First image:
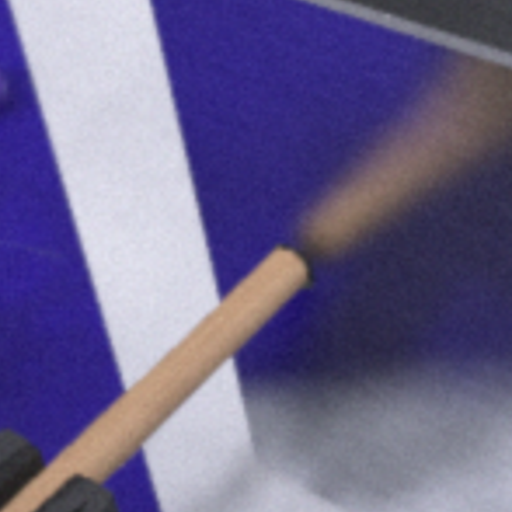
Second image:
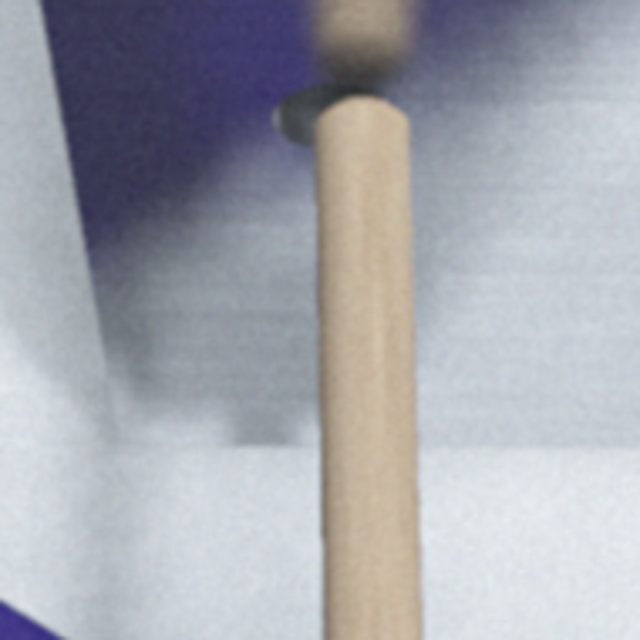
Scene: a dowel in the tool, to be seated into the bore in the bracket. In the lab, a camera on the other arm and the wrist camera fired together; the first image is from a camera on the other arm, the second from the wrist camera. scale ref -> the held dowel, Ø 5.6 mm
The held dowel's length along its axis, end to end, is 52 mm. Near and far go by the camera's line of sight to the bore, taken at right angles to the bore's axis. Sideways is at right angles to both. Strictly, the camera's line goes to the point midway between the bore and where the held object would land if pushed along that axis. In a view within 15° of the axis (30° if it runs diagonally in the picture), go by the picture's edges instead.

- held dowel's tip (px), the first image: (294, 262)
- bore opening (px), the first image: (293, 266)
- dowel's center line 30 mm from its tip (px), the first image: (127, 424)
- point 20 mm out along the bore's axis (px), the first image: (185, 364)
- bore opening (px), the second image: (332, 118)
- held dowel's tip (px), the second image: (361, 114)
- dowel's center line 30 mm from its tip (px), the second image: (372, 591)
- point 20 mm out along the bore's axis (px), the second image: (331, 417)
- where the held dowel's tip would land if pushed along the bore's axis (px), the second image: (361, 95)
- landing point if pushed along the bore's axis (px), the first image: (300, 256)
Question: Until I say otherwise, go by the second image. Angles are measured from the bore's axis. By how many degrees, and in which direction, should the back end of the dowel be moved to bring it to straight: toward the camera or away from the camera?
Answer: 1.8°, toward the camera
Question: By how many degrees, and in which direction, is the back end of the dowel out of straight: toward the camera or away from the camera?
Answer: 1.8°, away from the camera
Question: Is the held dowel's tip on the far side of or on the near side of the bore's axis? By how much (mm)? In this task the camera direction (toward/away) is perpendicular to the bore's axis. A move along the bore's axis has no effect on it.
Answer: near side, 2.4 mm
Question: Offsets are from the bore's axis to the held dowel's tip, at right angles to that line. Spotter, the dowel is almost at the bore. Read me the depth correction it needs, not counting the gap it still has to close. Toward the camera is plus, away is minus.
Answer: -2.4 mm
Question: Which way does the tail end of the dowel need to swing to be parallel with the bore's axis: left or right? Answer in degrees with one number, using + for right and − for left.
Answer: -1.1
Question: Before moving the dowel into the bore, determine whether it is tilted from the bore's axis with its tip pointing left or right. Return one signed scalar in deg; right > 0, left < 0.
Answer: -1.1
